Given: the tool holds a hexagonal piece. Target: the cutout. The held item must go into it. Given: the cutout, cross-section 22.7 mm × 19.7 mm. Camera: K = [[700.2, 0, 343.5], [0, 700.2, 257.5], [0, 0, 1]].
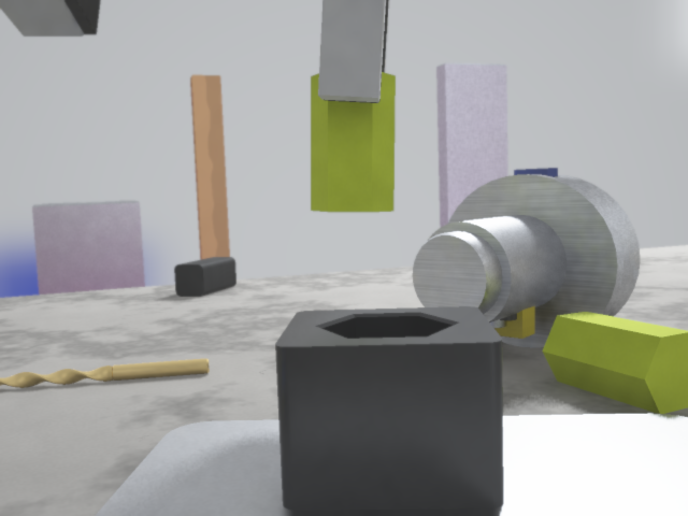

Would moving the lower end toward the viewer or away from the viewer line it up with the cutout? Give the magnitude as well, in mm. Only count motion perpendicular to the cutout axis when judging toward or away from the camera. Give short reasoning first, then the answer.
Lower end at (352, 211), cutout at (387, 324)
Gap along the axis ≈ 17.2 mm
Pushed straight in, it lands at (354, 284)
Its miss has a component of 39.9 px away from the viewer
Scale that way ≈ 0.8 px/mm
Offset = 39.9 / 0.8 = 49.9 mm
Answer: toward, 49.9 mm

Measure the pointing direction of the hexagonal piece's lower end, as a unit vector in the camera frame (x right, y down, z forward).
[0.00, 1.00, 0.10]

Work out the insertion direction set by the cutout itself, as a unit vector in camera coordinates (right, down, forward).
[0.04, 0.99, 0.10]

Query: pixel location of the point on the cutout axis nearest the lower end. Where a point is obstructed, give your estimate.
(383, 220)

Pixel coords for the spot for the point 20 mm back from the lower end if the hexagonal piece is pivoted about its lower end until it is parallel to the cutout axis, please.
(349, 124)
